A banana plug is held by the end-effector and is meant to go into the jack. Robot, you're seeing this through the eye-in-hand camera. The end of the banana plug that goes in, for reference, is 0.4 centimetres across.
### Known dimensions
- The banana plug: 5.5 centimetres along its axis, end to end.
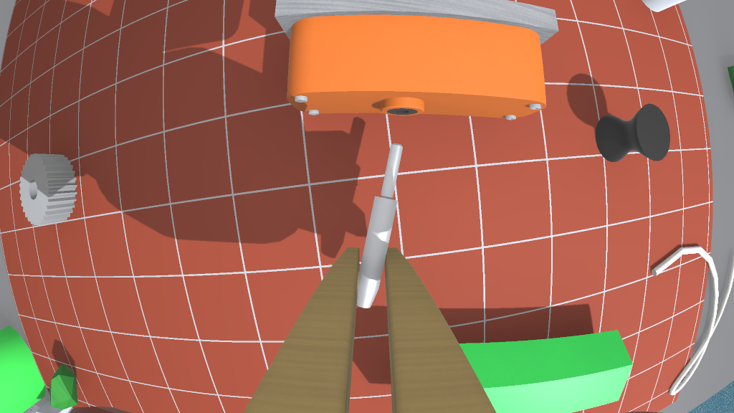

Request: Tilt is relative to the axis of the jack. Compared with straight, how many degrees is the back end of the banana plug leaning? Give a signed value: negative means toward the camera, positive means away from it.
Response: -3.4°
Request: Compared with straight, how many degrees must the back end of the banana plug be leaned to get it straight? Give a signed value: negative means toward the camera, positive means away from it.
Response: +3.4°
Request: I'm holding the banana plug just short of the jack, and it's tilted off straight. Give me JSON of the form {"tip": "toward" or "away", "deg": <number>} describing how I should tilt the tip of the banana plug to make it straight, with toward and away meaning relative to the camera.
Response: {"tip": "toward", "deg": 3.4}
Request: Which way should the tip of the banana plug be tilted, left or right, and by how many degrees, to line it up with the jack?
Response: Left, 11.1 degrees
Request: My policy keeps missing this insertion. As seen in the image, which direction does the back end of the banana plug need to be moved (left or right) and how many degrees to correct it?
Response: Right, 11.1 degrees
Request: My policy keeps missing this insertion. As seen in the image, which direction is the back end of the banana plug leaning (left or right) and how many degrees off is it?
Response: Left, 11.1 degrees
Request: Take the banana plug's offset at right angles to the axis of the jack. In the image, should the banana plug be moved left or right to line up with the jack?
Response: Right
